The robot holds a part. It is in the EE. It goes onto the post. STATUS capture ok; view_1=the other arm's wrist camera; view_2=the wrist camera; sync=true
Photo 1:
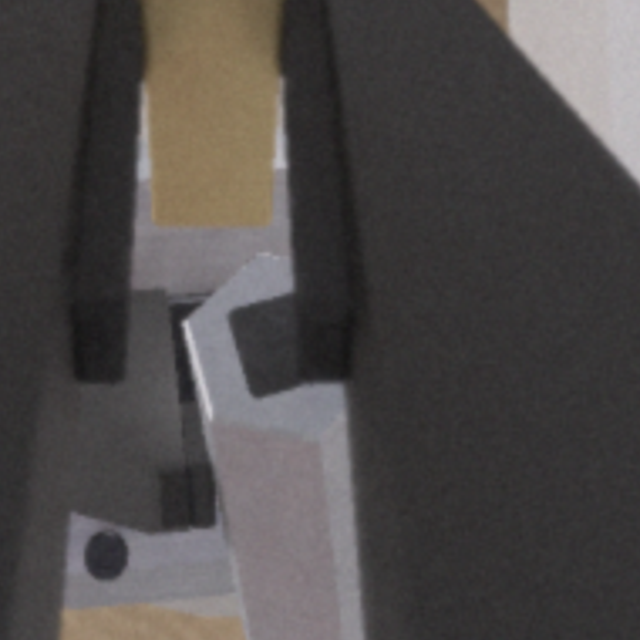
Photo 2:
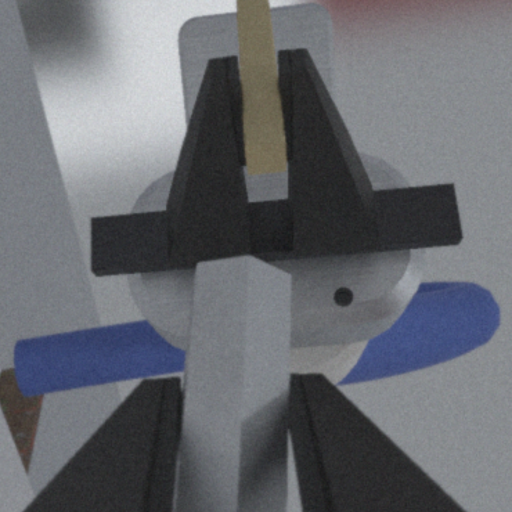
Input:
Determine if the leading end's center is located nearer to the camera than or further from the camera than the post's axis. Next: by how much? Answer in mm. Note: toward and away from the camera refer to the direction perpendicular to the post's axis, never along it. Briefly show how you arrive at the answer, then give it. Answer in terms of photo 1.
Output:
Leading end at [287, 340], post at [212, 172]
Gap along the axis ≈ 24.8 mm
Pushed straight on, it lands at [302, 142]
Its miss has a component of 34.1 px further from the camera
Scale that way ≈ 16.51 px/mm
Offset = 34.1 / 16.51 = 2.1 mm
Answer: Further, 2.1 mm
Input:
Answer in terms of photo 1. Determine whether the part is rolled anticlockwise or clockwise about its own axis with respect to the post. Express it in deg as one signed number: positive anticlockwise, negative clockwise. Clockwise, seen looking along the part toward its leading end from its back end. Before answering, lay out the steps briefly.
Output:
Across its leading end, its midline runs from [195, 367] to [377, 314]
Matched to the post, that would run from [192, 345] to [382, 335]
So it's rolled about 15° clockwise
Answer: -15
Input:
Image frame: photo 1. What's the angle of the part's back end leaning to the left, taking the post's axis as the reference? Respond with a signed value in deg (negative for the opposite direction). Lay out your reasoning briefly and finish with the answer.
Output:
Leading end at [287, 340]
30 mm back along its center line: [315, 563]
If it were straight, that would be at [274, 507]
The difference has a component of 41.8 px to the right
At about 12.87 px/mm, that's 41.8 / 12.87 = 3.2 mm
Its back end leans asin(3.2 / 30) = 6° that way, so its leading end points to the left
Answer: -6
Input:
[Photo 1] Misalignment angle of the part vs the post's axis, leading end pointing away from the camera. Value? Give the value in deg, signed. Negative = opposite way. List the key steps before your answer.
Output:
Leading end at [287, 340]
30 mm back along its center line: [315, 563]
If it were straight, that would be at [274, 507]
The difference has a component of 55.8 px nearer to the camera
At about 13.75 px/mm, that's 55.8 / 13.75 = 4.1 mm
Its back end leans asin(4.1 / 30) = 8° that way, so its leading end points further from the camera
Answer: 8
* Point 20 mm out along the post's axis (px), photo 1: [212, 335]
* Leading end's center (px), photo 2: [240, 279]
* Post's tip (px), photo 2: [266, 159]
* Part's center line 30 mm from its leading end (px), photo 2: [227, 507]
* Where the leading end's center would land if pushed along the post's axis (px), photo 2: [234, 153]
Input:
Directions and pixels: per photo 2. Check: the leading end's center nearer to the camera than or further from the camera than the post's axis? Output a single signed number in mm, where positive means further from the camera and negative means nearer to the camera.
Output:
-1.7
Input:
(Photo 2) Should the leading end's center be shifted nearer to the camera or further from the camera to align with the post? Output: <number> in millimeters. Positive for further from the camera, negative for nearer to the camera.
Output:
1.7
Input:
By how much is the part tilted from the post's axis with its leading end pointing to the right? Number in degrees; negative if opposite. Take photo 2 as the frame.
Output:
6
